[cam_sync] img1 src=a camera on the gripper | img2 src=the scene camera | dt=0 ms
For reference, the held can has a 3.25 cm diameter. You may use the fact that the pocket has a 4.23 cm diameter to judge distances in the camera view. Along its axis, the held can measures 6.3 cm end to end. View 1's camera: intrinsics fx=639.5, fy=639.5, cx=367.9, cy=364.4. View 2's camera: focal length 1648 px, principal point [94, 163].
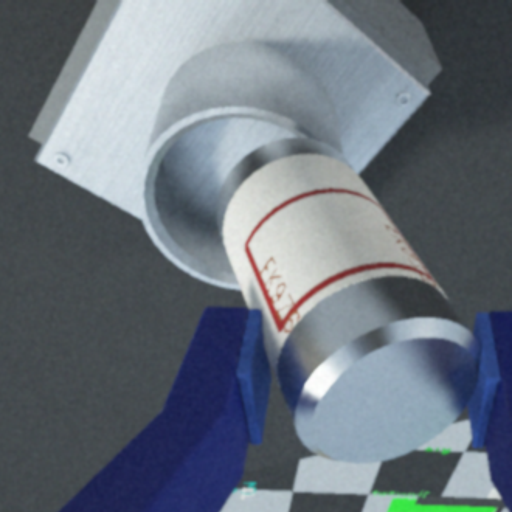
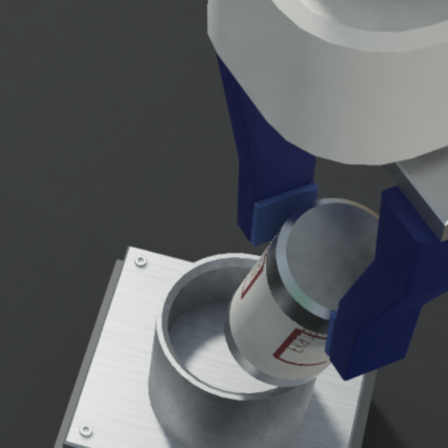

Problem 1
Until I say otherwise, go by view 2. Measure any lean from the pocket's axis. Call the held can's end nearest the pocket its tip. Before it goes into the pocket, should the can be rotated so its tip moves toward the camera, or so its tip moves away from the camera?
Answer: It should be rotated so its tip moves toward the camera.
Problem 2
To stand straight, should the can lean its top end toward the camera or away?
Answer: away
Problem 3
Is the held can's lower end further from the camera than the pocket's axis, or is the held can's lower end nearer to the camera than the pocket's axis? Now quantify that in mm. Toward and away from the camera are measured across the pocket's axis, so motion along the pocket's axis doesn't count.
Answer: 4.4 mm nearer
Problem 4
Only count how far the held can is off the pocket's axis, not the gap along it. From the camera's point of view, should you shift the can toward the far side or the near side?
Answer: The far side
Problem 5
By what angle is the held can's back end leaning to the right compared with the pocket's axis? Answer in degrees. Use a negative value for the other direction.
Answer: 9
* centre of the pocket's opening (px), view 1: [246, 209]
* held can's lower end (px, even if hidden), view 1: [287, 203]
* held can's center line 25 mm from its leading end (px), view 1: [322, 268]
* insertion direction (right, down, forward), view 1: [-0.10, -0.71, 0.69]
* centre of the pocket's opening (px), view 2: [241, 324]
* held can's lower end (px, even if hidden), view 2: [278, 332]
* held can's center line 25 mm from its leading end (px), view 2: [302, 304]
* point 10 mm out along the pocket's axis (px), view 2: [245, 305]
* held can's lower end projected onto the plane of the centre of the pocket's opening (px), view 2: [275, 346]
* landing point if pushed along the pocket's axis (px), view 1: [287, 186]
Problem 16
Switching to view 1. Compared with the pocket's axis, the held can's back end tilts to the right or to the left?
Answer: right
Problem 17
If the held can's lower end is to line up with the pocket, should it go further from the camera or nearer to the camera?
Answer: further
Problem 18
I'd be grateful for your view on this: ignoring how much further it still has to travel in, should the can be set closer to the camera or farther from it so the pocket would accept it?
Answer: farther
